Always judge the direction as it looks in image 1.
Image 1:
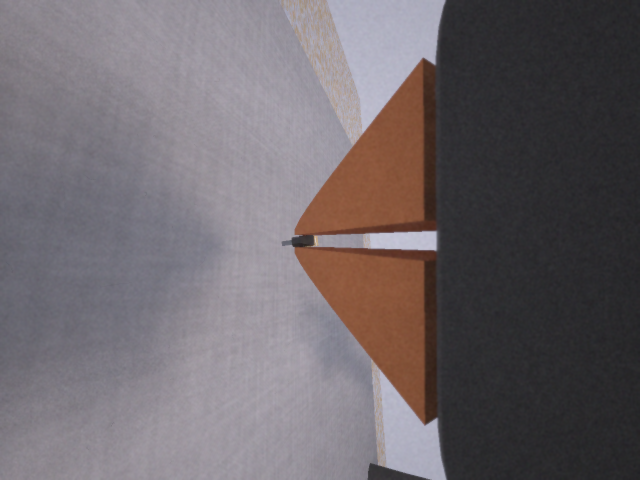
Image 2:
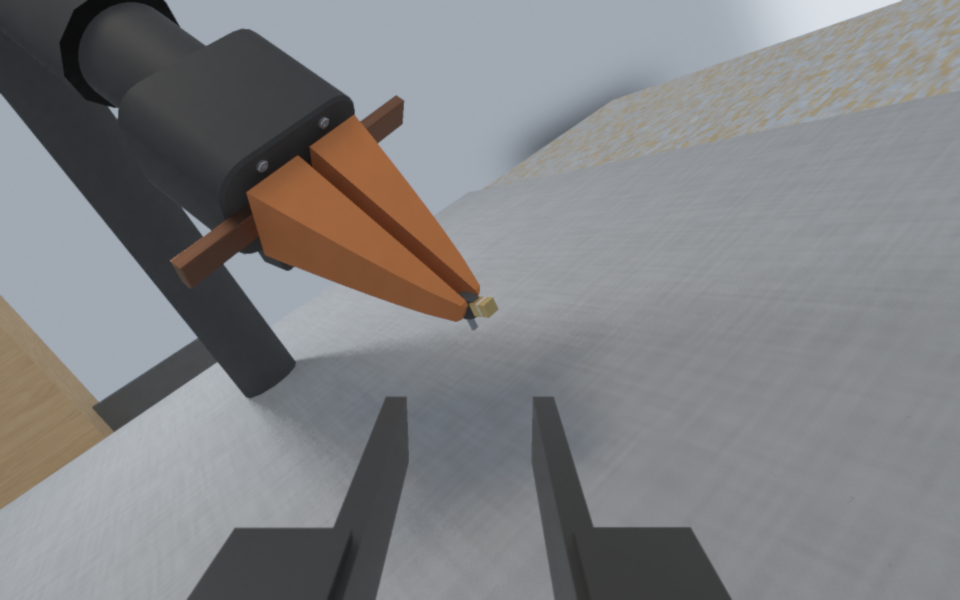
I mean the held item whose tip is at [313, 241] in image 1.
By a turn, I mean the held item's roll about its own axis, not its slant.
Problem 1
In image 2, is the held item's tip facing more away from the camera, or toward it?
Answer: toward
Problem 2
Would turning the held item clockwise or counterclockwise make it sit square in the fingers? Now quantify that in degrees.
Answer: clockwise, 7°
